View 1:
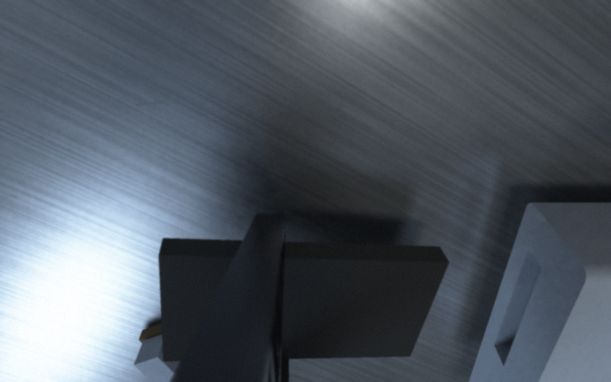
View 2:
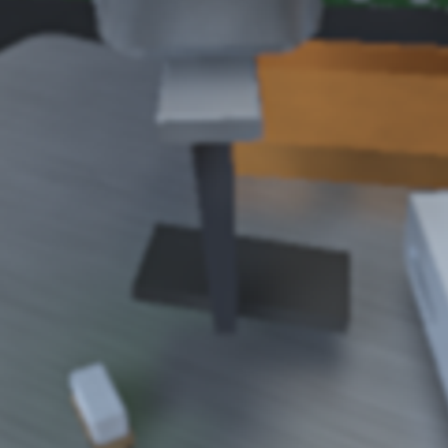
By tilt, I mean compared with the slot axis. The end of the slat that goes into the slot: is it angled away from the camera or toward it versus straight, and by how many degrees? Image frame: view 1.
Away from the camera, 11°

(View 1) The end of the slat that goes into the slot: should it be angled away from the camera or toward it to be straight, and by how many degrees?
Toward the camera, 11°

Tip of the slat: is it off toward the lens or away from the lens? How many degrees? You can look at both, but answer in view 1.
Away from the lens, 11°

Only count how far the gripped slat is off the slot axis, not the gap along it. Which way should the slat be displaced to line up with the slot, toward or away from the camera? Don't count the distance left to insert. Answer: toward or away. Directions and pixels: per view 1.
toward

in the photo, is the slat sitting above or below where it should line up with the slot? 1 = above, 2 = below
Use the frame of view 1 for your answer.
1

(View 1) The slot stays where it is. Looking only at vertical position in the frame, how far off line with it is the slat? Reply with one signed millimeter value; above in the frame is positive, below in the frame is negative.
+2 mm
